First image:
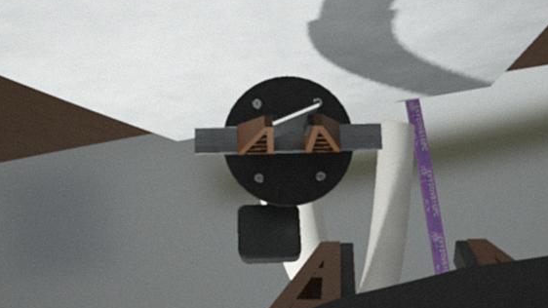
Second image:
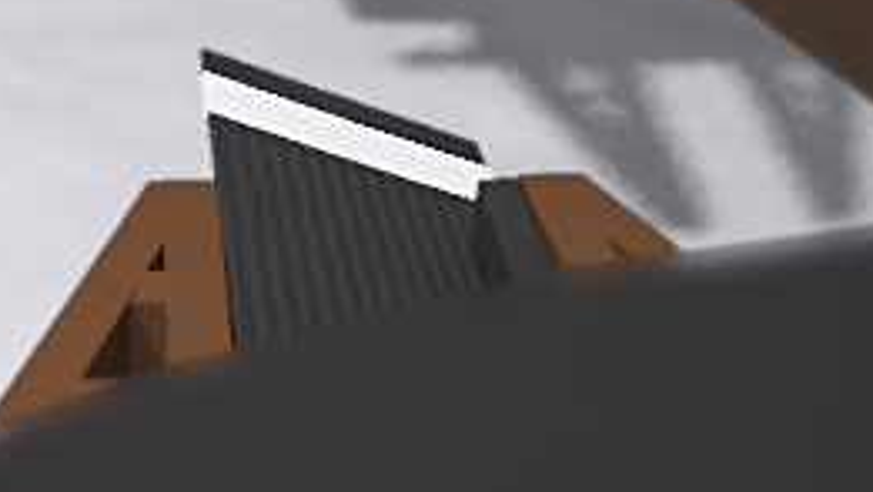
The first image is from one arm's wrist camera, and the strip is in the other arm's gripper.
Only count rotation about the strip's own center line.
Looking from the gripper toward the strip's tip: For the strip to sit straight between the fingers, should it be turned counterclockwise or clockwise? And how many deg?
21.3 degrees counterclockwise

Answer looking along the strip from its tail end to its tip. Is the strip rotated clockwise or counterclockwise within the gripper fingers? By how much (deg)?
21.3 degrees clockwise
